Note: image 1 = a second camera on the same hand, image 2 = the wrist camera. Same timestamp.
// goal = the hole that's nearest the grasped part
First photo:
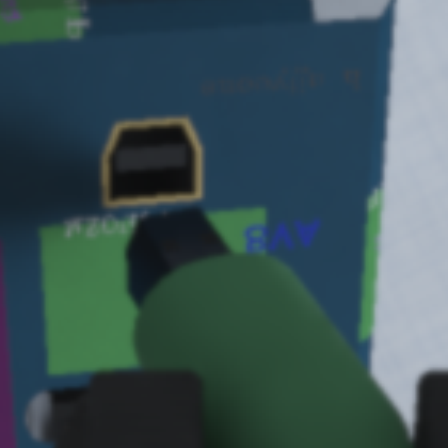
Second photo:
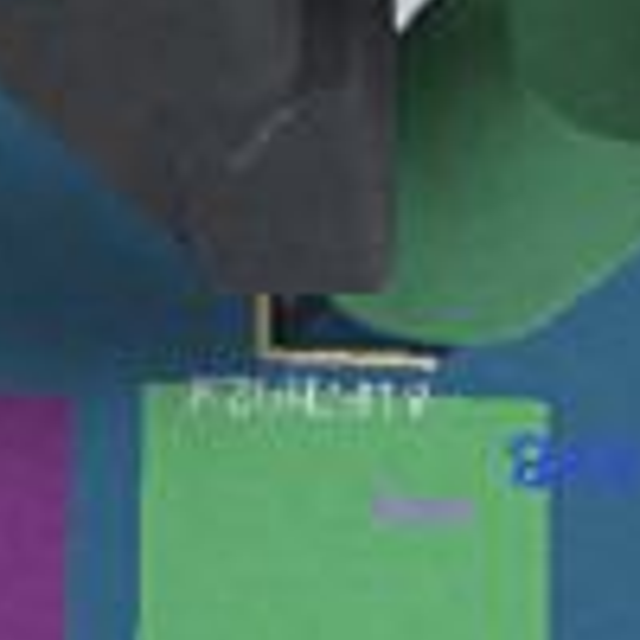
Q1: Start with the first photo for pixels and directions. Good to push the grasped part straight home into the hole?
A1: Not yet. Tilt the grasped part's tail end 10° left and 3° toward the camera, pivoting on its leading end. Shift the grasped part 1 mm right and 3 mm toward the camera. Then push it straight in.
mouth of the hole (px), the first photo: [152, 161]
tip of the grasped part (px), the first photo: [168, 245]
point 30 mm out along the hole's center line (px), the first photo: [211, 343]
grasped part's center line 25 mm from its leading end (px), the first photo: [276, 408]
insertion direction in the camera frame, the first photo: [-0.17, -0.52, 0.84]
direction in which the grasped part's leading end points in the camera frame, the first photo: [-0.34, -0.50, 0.79]
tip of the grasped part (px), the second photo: [365, 283]
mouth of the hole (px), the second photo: [347, 285]
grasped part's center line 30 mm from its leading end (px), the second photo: [568, 96]
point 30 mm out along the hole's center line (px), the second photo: [421, 94]
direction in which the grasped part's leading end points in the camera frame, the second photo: [-0.34, 0.16, 0.93]
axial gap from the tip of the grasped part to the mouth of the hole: 10 mm
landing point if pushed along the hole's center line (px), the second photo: [343, 338]
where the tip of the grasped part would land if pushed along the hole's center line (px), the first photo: [150, 190]
